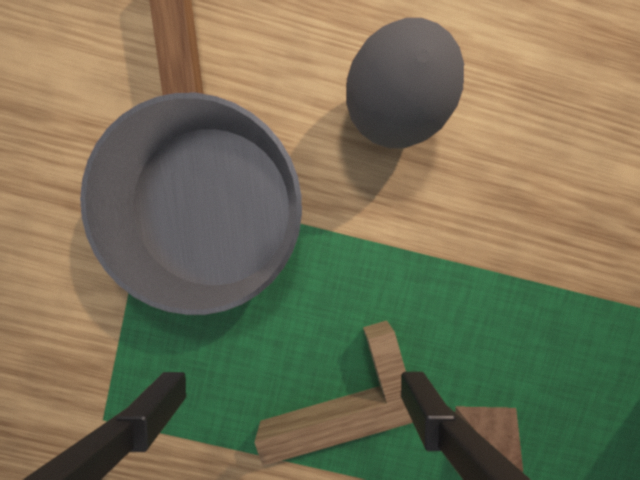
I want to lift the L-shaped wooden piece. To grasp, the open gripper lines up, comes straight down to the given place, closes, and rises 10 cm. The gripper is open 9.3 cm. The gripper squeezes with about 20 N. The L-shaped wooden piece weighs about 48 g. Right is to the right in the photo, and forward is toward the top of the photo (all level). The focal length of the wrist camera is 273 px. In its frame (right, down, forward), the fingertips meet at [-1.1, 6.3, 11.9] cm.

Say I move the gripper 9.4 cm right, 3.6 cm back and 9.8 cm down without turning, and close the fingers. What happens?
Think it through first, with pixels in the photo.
Open fingertips: [363, 354] and [478, 354]
Their height above the table: 0.8 cm
Way in: clear.
The fingers overlap it by 1.4 cm from their tips.
Width at the pads: 2.0 cm
Once gripped, the pads press on it head-on.
Weight: about 48 g
Center of mass: [351, 403], 4.7 cm horizontally from the middle of where it's gripped
The pads can hold that.
Answer: It's held firmly, and lifts cleanly.

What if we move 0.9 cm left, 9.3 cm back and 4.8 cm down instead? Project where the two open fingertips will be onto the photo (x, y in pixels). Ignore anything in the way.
[213, 479] and [360, 478]

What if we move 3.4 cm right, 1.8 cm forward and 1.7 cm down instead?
[270, 330] and [459, 330]

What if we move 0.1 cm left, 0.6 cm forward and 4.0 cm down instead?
[217, 333] and [378, 333]

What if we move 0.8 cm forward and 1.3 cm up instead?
[170, 386] and [410, 385]
